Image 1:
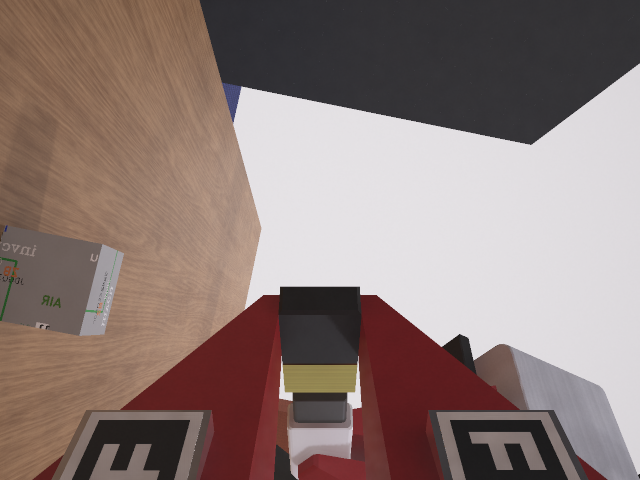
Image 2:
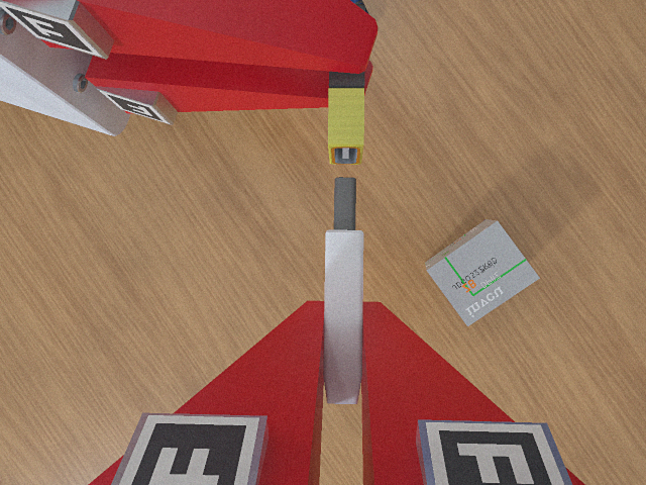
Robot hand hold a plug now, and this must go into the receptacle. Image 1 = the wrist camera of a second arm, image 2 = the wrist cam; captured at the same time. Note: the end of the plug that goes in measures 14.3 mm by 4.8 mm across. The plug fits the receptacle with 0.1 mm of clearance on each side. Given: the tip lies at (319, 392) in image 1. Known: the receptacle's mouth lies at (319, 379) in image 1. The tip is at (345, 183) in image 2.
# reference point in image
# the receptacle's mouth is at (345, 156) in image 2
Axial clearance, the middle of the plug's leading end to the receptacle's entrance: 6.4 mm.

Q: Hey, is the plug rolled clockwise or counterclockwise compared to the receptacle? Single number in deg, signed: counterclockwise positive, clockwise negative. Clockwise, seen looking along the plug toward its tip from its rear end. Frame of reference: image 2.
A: 0.0
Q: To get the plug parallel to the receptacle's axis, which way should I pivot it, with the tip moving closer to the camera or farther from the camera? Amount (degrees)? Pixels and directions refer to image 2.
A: 0.0°
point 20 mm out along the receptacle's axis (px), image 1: (319, 418)
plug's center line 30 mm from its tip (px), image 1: (319, 445)
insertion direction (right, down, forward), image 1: [0.00, -0.71, -0.70]
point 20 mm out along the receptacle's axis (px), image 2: (344, 242)
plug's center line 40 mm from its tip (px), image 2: (342, 361)
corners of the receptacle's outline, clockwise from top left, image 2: (334, 147), (357, 147), (356, 163), (335, 163)
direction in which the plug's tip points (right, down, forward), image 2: [0.02, -1.00, 0.10]
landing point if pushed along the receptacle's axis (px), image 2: (345, 156)
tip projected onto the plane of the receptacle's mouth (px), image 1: (319, 379)
